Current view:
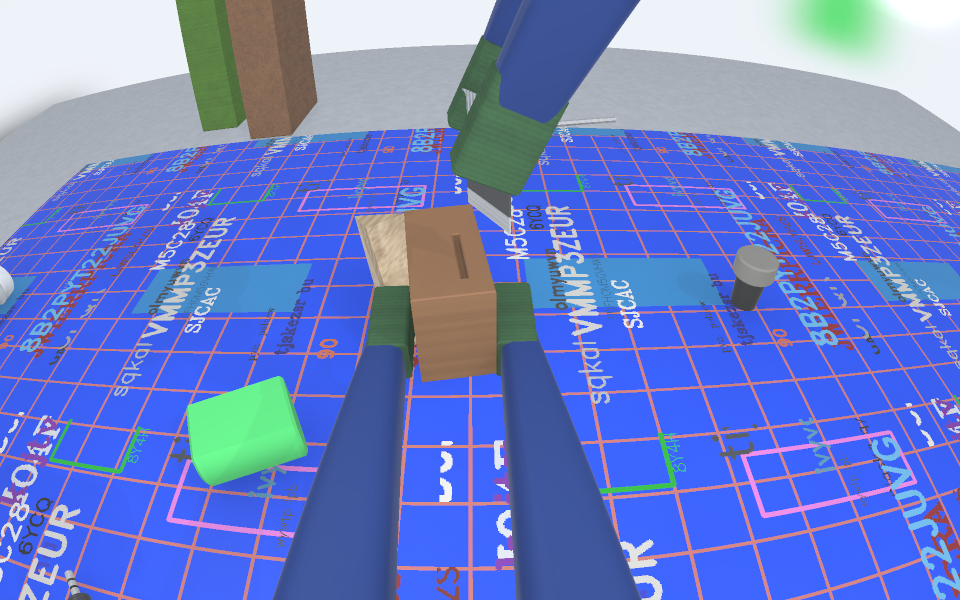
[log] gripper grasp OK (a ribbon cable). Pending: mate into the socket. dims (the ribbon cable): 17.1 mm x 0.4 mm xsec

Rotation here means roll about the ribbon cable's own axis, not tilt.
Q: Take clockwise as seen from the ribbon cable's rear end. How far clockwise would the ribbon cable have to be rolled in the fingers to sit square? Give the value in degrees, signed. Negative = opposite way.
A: 27.5
